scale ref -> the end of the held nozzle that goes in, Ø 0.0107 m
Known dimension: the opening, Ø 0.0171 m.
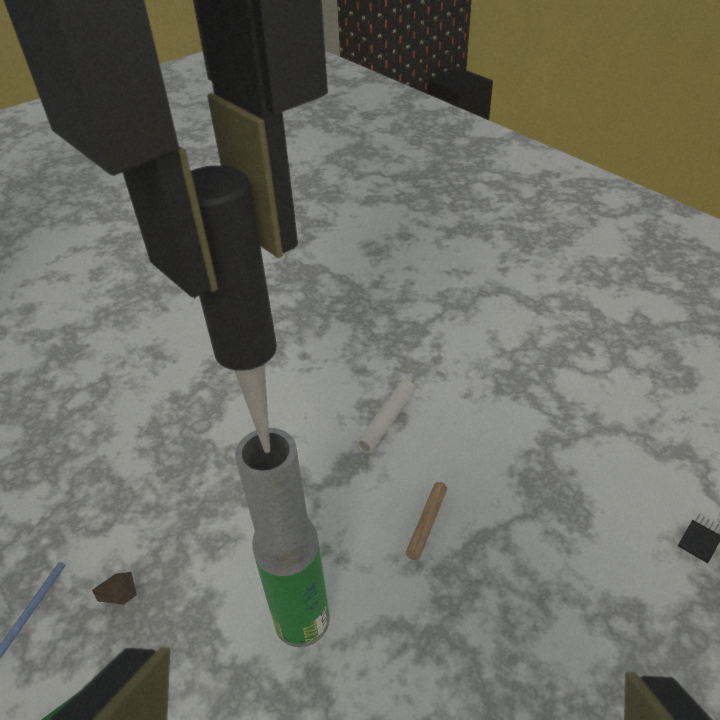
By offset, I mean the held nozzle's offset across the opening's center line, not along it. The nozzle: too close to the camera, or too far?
Too close
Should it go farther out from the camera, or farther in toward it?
Farther out from the camera, 1 mm.
